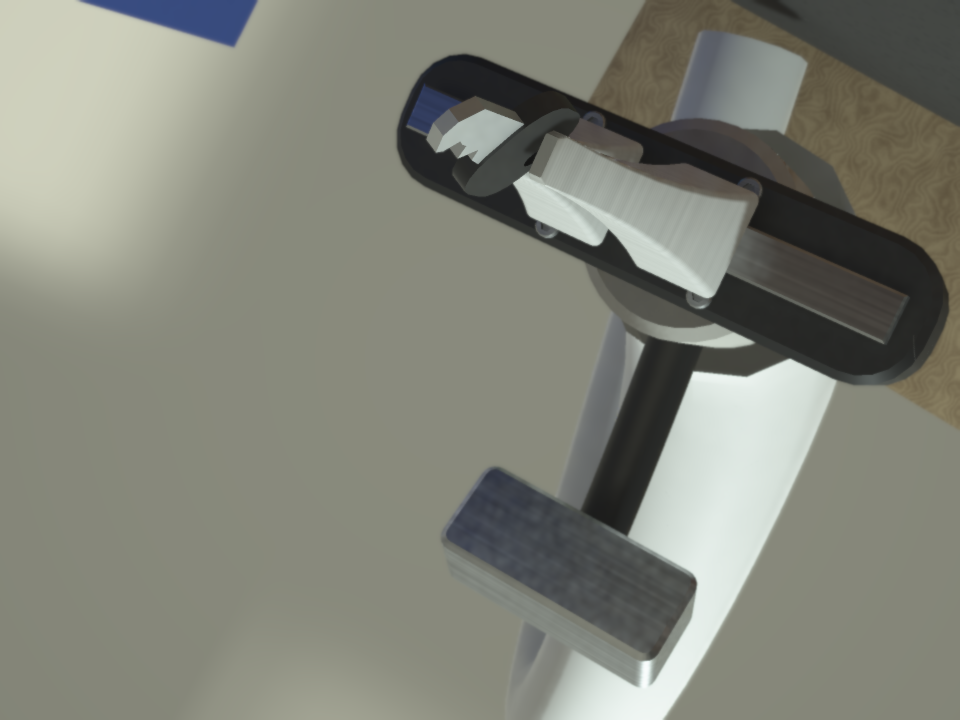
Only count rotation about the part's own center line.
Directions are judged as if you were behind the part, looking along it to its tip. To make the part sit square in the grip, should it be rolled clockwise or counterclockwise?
Clockwise

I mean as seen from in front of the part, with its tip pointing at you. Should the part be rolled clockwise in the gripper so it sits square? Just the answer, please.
No

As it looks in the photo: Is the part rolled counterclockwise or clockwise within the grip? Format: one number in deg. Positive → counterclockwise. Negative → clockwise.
-28

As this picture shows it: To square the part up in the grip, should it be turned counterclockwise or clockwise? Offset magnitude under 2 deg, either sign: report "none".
Counterclockwise
